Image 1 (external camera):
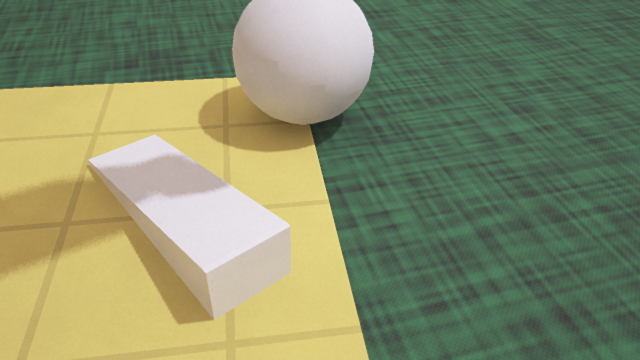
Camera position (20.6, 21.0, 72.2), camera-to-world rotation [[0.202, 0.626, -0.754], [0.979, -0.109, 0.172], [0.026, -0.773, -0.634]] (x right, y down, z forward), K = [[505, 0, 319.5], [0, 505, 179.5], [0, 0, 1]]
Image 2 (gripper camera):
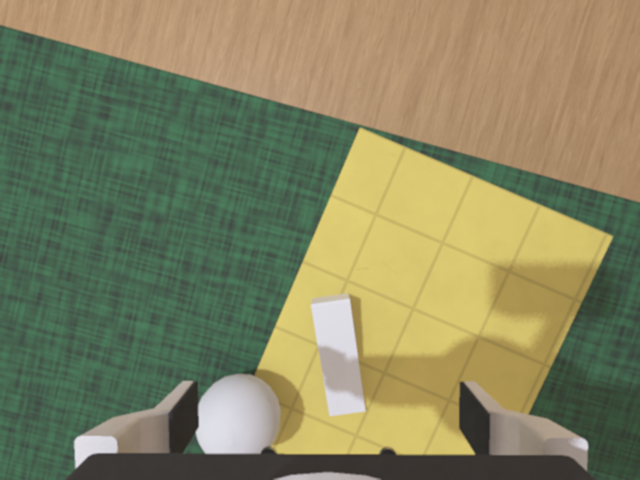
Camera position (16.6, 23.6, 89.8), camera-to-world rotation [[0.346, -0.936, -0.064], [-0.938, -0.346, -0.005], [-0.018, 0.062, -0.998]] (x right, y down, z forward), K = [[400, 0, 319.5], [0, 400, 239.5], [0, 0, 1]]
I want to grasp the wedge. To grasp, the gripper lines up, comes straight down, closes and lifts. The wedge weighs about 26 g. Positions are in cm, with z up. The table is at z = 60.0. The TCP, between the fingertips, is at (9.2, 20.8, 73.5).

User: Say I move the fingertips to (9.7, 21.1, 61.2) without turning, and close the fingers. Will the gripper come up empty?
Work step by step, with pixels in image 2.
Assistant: Open fingertips: (251, 316) and (401, 316)
Their height above the table: 1.2 cm
Way in: clear.
The fingers overlap it by 0.8 cm from their tips.
Width at the pads: 3.1 cm
Once gripped, the pads press on it head-on.
Weight: about 26 g
Center of mass: (336, 342), 2.1 cm horizontally from the middle of where it's gripped
The pads can hold that.
Answer: No.

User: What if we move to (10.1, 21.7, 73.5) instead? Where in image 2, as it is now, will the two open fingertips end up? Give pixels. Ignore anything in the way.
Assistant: (186, 377) and (447, 378)

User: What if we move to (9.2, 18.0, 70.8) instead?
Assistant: (271, 398) and (496, 398)

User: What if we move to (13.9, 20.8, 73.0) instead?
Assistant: (238, 298) and (496, 297)

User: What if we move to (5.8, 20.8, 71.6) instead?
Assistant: (188, 449) and (418, 451)

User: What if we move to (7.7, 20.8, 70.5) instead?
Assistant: (208, 402) and (427, 403)

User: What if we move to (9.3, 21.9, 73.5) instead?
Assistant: (176, 394) and (436, 395)

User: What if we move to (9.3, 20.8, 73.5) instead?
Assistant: (199, 403) and (459, 403)
